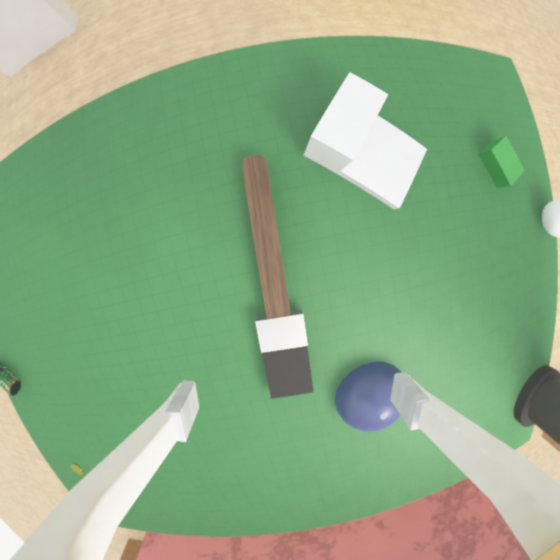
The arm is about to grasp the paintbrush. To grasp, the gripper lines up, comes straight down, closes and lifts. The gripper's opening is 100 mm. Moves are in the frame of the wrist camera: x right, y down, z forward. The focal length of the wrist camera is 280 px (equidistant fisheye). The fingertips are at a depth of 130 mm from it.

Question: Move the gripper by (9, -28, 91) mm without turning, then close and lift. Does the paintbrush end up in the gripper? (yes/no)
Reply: yes

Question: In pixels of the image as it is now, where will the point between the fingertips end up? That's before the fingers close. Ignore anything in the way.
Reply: (302, 316)
